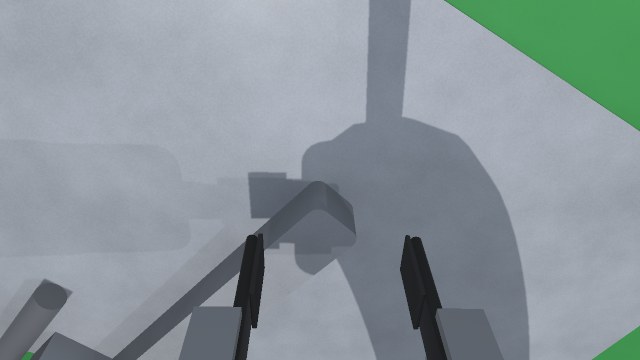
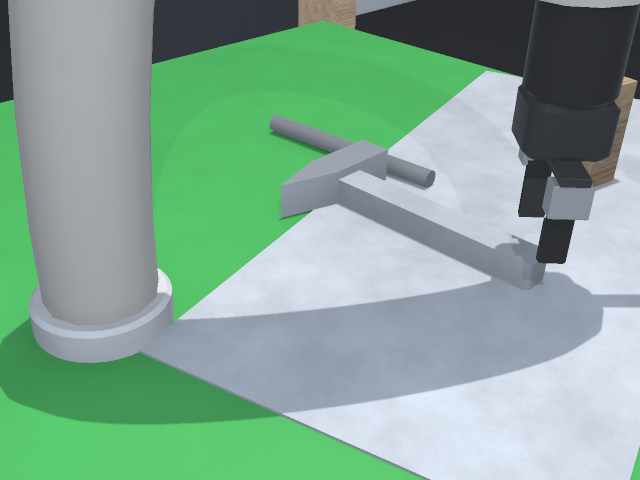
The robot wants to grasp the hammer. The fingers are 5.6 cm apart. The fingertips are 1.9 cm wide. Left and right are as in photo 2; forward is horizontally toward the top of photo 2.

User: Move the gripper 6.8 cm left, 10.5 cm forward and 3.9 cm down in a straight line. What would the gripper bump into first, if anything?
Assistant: The hammer
